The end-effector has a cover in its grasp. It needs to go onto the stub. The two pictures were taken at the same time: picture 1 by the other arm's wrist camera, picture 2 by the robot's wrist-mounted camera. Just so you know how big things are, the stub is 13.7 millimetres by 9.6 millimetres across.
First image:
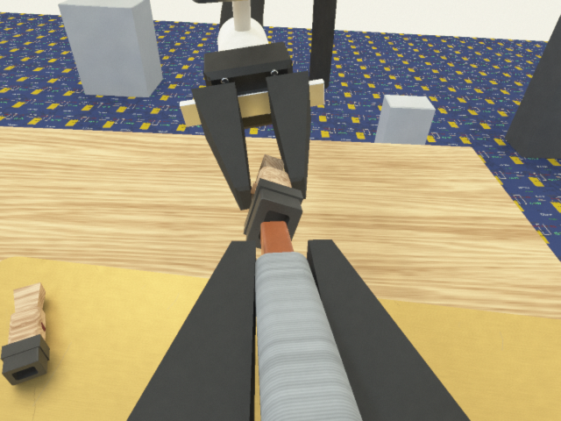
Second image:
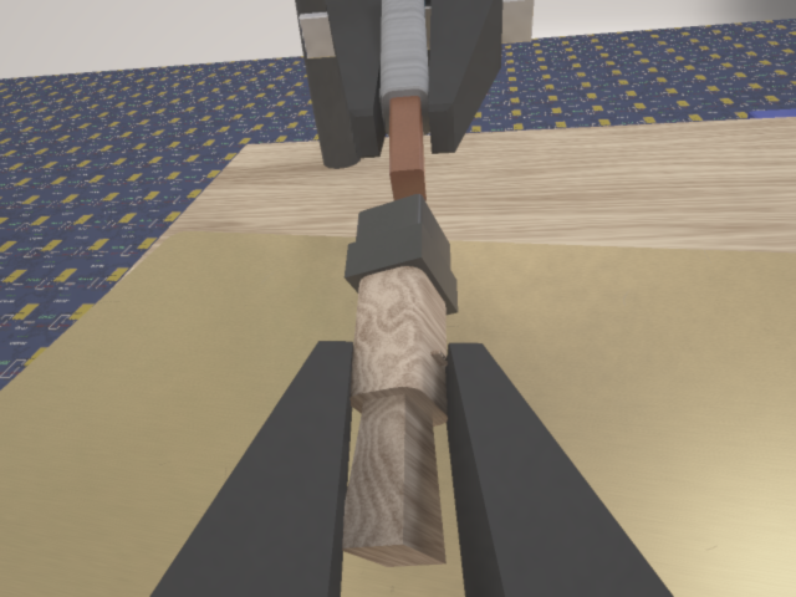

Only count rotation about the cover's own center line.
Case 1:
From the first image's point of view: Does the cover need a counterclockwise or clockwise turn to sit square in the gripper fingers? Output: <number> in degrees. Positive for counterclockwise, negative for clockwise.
28
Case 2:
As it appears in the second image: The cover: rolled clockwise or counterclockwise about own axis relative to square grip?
counterclockwise
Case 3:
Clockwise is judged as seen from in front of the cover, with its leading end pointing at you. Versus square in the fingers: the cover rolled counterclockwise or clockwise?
clockwise
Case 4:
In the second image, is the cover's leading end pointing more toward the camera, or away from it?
away
